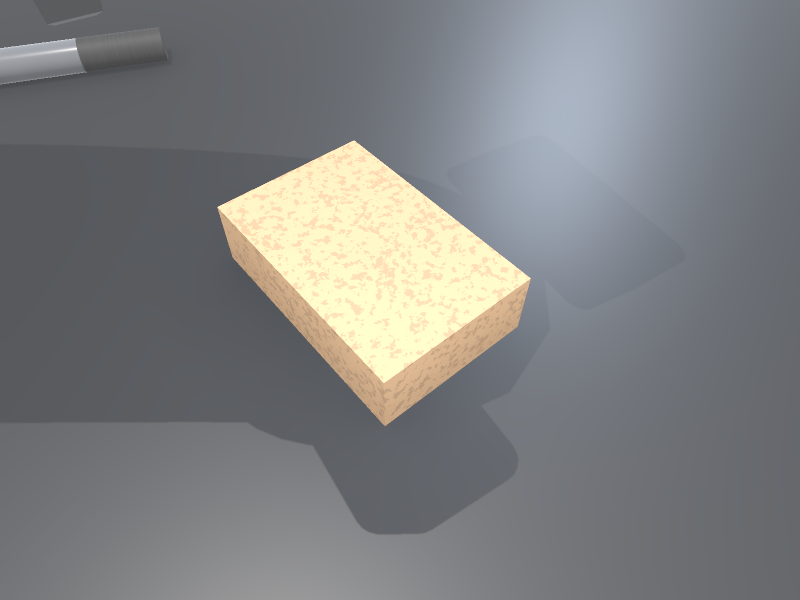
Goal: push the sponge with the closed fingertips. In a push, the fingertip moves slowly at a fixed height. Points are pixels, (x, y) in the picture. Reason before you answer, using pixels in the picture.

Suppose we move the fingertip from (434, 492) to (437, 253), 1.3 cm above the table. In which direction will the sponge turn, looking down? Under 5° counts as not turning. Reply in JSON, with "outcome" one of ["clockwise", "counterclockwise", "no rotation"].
Center of mass: (367, 266)
Looking along the push, its line passes 2.4 cm right of the center of mass.
Pushing on the right turns it counterclockwise.
Answer: {"outcome": "counterclockwise"}
